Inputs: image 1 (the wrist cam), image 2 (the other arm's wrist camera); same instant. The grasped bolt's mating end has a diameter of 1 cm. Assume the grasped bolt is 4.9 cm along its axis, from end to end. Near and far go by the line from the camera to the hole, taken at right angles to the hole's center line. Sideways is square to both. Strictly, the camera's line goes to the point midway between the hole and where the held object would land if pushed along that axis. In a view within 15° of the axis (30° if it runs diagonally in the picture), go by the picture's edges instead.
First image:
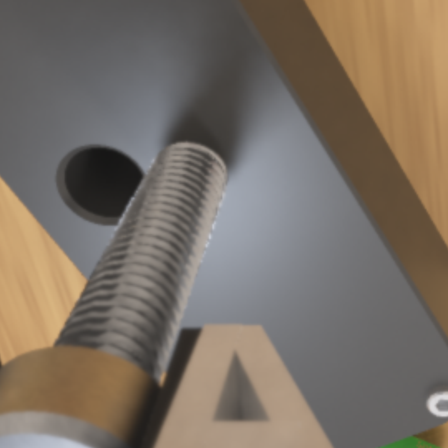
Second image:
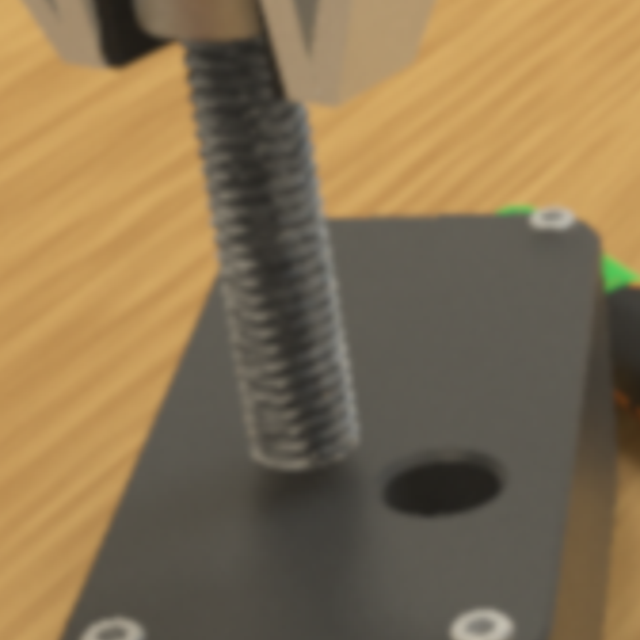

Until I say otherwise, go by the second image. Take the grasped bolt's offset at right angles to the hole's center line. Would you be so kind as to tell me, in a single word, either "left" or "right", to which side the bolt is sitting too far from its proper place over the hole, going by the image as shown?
left
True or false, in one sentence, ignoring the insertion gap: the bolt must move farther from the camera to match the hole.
False, it must not move farther from the camera.
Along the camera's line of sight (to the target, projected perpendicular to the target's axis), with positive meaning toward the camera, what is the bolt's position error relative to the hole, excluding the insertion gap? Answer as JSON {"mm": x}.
{"mm": -5.5}
